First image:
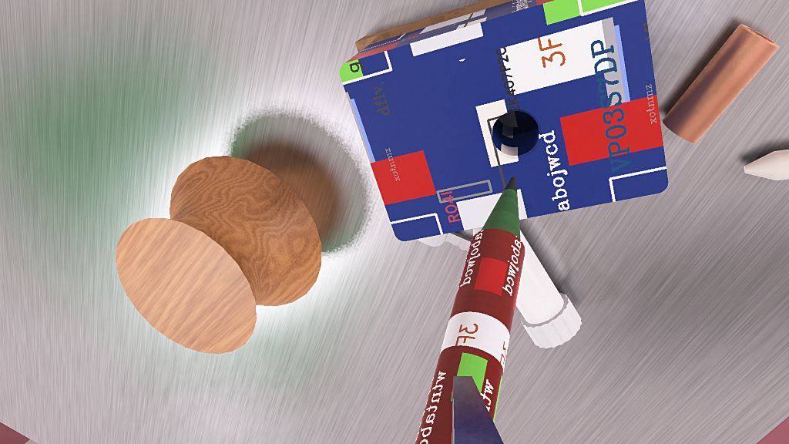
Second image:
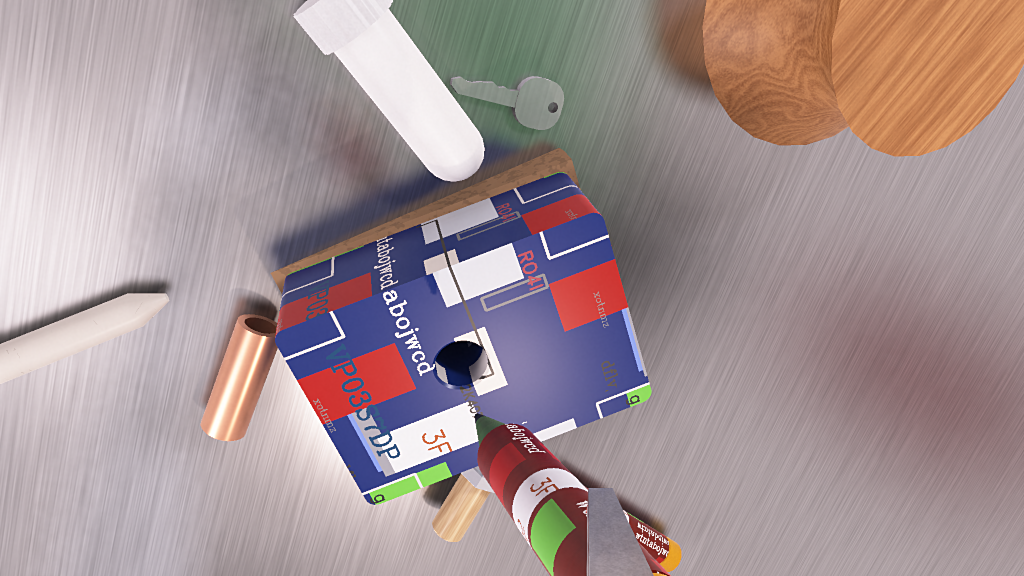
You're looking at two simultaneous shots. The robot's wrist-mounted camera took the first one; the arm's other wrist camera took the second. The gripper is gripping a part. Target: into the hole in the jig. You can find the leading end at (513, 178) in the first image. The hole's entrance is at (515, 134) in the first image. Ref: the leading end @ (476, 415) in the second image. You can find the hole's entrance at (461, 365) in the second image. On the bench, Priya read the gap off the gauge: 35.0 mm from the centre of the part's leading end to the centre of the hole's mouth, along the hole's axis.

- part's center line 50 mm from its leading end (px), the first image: (487, 291)
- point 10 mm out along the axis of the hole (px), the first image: (514, 142)
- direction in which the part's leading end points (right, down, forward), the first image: [0.29, -0.68, 0.67]
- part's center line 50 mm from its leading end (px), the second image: (528, 480)
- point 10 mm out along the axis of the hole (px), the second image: (465, 381)
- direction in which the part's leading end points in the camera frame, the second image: [-0.29, -0.13, 0.95]
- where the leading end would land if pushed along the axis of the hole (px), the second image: (461, 354)
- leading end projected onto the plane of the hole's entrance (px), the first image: (514, 144)

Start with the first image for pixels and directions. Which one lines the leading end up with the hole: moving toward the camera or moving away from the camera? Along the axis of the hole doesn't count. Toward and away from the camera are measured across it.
toward

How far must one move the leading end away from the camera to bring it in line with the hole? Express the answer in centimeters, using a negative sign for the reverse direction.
-0.4

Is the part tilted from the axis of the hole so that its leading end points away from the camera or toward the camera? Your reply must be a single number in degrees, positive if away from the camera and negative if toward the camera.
-18

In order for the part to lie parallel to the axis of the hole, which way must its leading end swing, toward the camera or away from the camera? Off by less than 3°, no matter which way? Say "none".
away

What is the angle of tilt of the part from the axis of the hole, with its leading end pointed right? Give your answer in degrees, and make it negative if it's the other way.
+7

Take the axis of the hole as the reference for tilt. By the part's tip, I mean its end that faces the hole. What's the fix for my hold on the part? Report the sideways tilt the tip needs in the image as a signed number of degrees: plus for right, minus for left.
-7°
